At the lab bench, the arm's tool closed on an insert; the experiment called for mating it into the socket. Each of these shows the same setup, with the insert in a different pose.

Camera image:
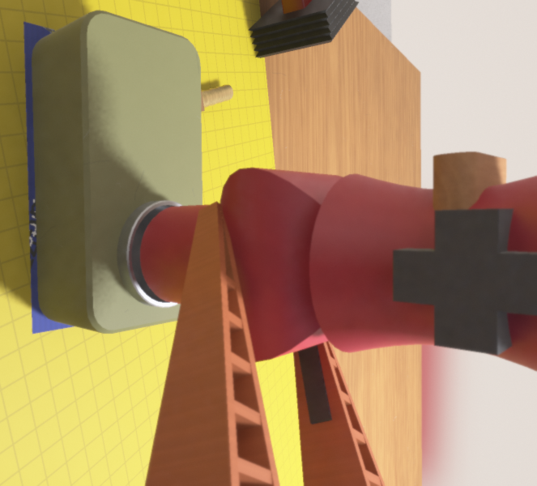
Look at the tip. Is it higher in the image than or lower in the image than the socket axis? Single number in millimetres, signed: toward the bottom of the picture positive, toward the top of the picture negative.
0.0
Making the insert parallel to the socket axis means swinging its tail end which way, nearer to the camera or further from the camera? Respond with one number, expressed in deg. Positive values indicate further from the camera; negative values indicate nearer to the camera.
0.0
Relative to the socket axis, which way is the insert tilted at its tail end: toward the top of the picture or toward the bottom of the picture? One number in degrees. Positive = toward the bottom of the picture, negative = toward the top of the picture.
0.0
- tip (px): (174, 254)
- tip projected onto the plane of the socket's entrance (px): (168, 254)
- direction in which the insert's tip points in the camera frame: [-0.67, -0.02, 0.74]

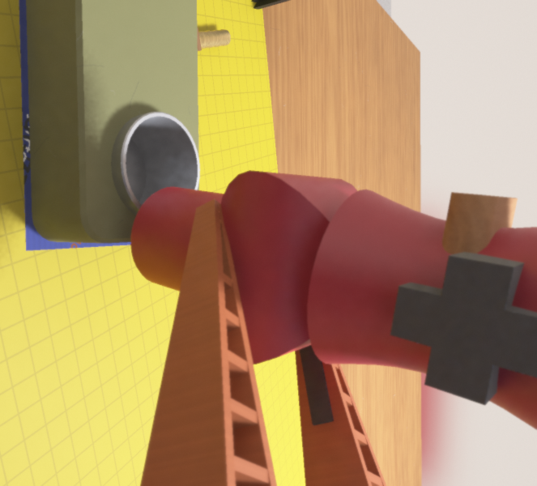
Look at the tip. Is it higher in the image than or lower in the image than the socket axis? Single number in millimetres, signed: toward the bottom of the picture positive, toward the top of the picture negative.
19.8
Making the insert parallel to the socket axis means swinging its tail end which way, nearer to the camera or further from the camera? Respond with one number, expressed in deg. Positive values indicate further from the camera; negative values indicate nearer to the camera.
-2.8
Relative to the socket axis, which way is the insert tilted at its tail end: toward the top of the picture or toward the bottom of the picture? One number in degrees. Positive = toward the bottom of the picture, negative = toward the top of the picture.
9.5
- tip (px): (164, 235)
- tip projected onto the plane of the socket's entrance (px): (158, 235)
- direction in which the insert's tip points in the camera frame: [-0.70, -0.18, 0.69]

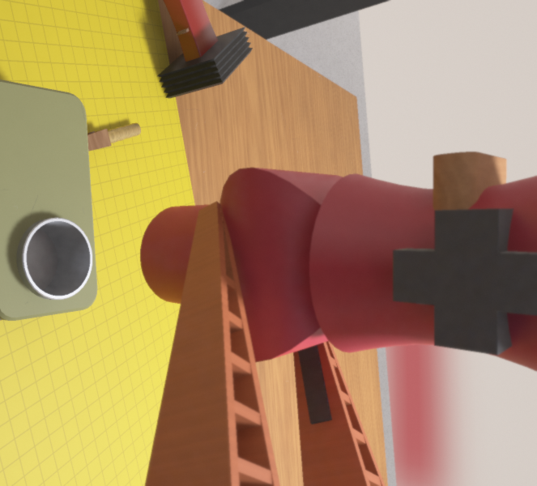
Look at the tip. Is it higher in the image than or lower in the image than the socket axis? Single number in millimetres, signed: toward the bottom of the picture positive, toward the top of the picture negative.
0.8
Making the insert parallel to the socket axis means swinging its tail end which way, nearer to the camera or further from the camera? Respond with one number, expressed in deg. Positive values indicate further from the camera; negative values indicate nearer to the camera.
0.8
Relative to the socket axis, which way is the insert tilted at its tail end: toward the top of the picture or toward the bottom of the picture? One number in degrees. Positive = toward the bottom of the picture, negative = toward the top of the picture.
4.1
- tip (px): (174, 254)
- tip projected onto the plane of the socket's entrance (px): (56, 260)
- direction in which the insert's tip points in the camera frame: [-0.67, -0.02, 0.74]

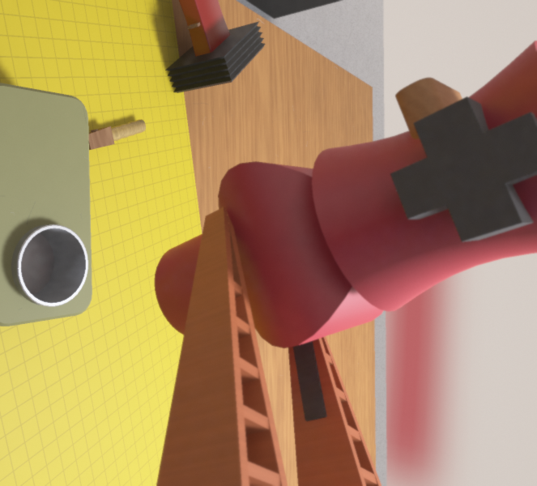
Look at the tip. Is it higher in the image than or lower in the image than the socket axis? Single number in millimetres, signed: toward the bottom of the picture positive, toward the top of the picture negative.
4.2
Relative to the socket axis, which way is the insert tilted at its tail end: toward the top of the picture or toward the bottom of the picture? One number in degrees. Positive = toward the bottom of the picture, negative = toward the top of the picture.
-20.3
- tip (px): (188, 293)
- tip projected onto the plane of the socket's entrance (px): (63, 277)
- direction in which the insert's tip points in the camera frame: [-0.64, 0.33, 0.69]

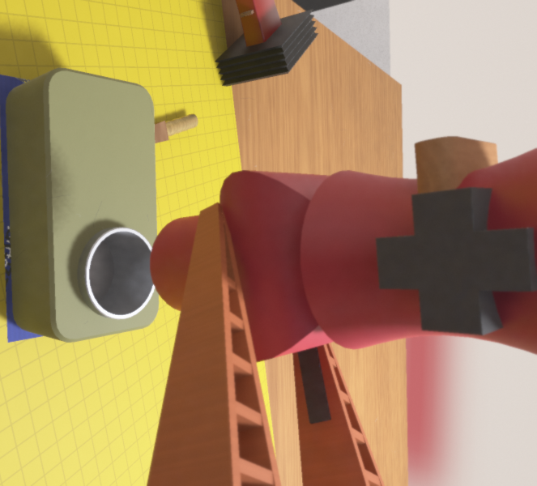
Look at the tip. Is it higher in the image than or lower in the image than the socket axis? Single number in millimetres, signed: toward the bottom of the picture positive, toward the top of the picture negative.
-4.1
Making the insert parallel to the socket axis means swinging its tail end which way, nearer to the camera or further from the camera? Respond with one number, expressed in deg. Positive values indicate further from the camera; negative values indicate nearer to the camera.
4.8
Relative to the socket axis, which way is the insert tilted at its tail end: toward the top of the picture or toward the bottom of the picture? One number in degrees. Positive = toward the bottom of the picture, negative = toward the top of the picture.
-3.1
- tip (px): (185, 264)
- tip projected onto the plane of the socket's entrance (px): (121, 261)
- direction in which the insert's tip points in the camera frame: [-0.60, 0.05, 0.80]

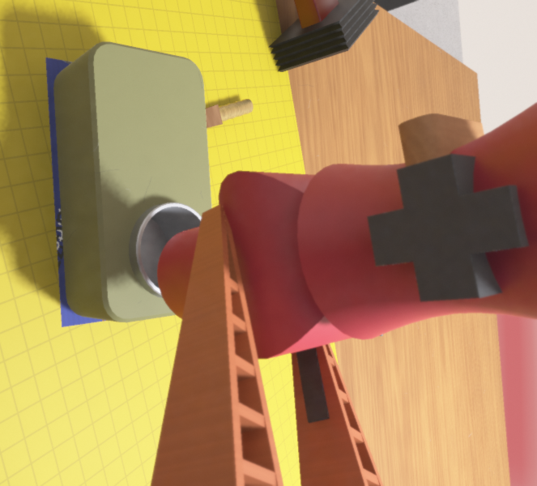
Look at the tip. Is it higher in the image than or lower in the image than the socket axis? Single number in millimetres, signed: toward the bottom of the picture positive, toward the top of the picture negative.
8.4
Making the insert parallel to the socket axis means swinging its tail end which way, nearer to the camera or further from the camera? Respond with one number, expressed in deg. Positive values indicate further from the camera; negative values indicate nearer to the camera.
-0.4
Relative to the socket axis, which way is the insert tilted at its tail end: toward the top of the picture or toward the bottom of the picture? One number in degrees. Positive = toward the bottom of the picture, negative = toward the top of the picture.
-6.4
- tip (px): (193, 276)
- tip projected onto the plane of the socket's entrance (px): (166, 276)
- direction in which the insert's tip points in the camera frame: [-0.56, 0.16, 0.81]

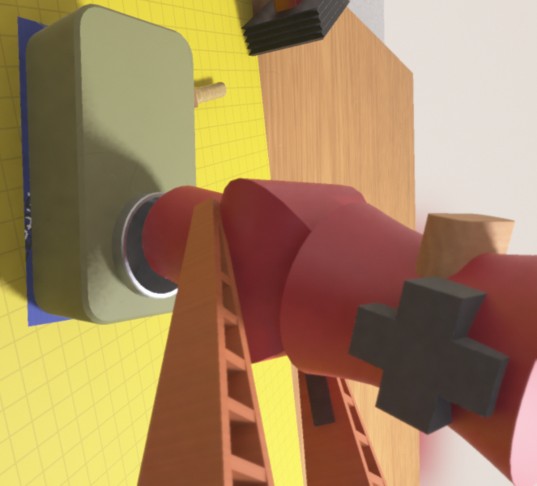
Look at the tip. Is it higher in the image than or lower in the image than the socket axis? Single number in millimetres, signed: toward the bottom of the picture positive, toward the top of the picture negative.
-4.0
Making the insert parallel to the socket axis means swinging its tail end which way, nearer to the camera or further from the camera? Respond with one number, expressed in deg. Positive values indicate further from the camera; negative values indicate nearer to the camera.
6.2
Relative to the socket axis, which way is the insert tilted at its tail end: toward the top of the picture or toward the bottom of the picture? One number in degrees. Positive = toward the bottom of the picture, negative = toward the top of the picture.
13.6
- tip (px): (179, 232)
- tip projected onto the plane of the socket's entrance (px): (169, 232)
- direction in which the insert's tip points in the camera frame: [-0.57, -0.24, 0.78]

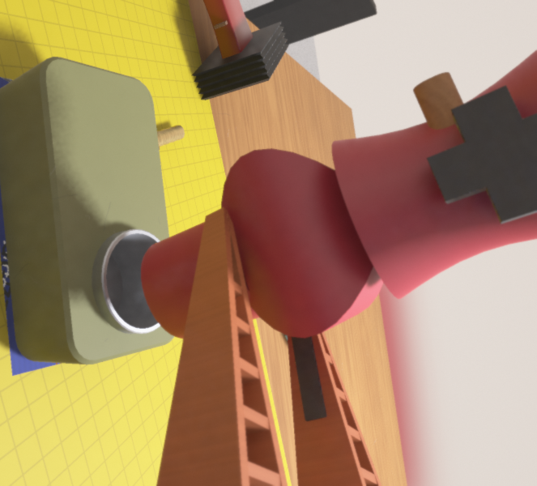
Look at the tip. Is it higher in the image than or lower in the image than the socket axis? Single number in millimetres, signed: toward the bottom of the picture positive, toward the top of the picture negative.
3.8
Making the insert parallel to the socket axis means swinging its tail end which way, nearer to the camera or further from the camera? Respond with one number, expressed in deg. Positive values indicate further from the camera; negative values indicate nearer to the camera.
-10.0
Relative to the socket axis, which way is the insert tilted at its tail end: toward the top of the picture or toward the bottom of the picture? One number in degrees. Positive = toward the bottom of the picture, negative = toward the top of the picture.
-13.3
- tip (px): (170, 291)
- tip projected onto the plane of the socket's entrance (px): (136, 293)
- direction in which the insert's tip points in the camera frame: [-0.78, 0.35, 0.52]
